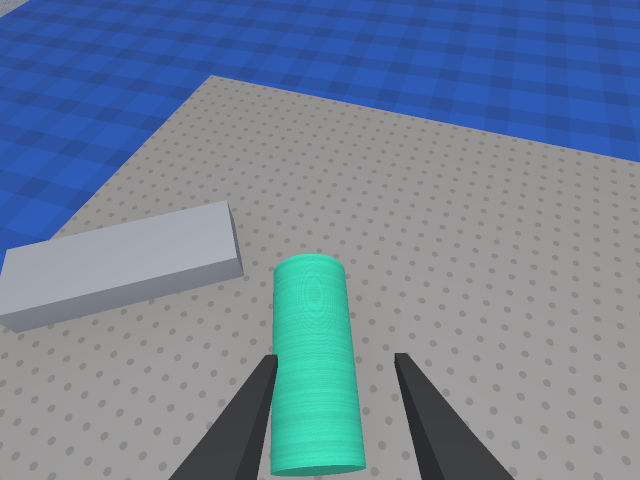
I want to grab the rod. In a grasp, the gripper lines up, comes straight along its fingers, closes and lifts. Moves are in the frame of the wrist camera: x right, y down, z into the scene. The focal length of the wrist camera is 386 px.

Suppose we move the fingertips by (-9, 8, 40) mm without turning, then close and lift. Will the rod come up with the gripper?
Yes

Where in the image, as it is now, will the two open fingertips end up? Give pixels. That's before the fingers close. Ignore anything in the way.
(268, 350) and (360, 349)

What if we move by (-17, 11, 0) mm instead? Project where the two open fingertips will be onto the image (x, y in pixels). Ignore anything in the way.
(231, 388) and (347, 387)

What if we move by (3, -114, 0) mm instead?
(284, 59) and (401, 54)

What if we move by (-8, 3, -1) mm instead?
(256, 366) and (373, 365)
